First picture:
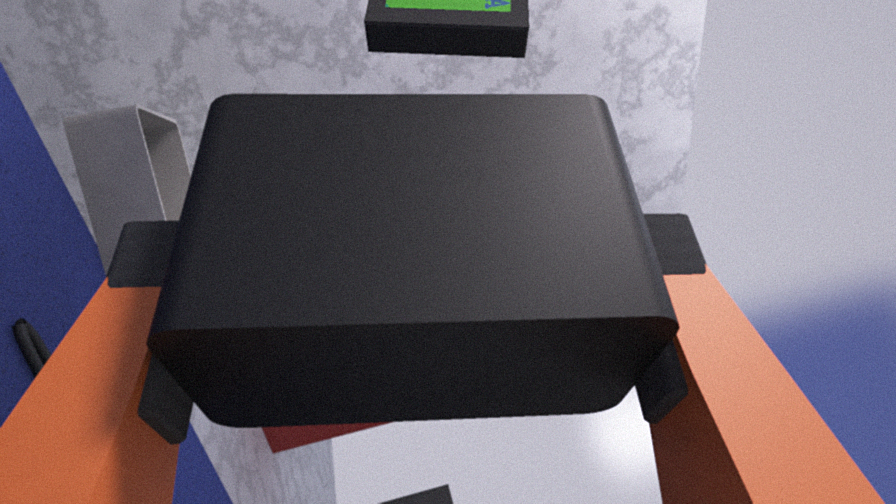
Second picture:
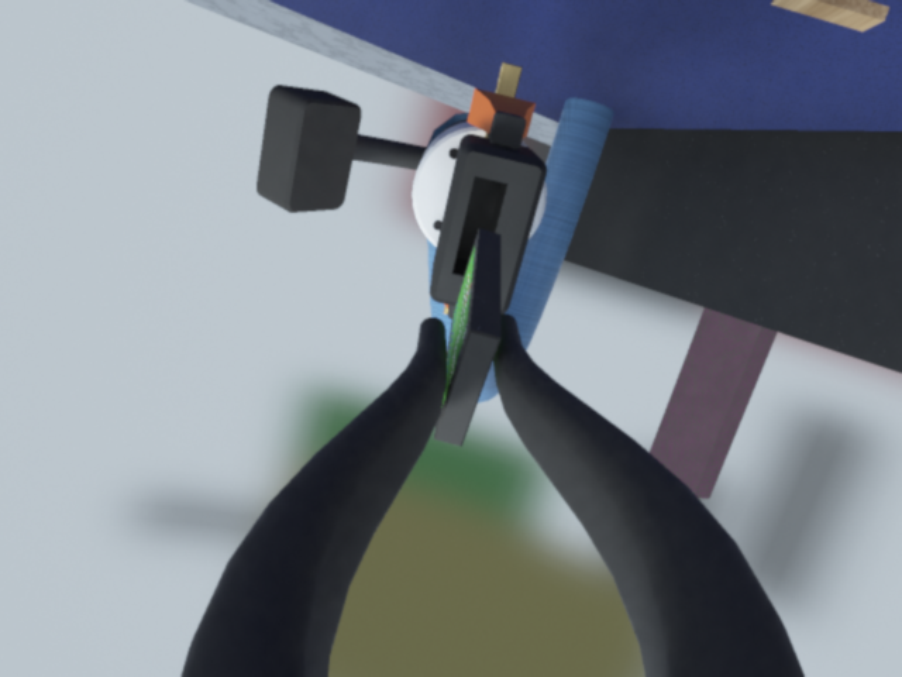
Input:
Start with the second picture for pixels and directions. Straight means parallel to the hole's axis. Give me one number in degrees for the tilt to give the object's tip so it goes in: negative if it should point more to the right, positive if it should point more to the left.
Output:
+4°
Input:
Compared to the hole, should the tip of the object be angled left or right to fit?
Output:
Left.
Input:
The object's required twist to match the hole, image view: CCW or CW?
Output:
CCW
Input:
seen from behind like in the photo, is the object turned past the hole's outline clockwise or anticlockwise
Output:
clockwise
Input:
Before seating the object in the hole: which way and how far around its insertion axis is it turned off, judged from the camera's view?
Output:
clockwise 3°
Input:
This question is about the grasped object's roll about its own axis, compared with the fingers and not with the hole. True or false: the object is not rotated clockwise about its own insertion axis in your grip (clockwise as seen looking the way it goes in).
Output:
False
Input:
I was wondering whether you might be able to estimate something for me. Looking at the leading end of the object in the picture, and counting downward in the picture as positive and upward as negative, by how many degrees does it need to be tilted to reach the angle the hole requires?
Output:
+6°
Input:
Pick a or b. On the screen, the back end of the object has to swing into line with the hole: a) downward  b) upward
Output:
b
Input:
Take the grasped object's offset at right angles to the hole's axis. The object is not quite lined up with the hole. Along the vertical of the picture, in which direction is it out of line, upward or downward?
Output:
Downward
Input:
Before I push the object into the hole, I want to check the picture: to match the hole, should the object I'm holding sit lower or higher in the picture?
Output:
higher
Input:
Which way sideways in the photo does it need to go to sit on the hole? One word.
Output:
right
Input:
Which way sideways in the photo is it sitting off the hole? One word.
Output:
left
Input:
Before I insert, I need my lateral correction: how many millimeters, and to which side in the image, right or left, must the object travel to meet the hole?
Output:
2 mm, right
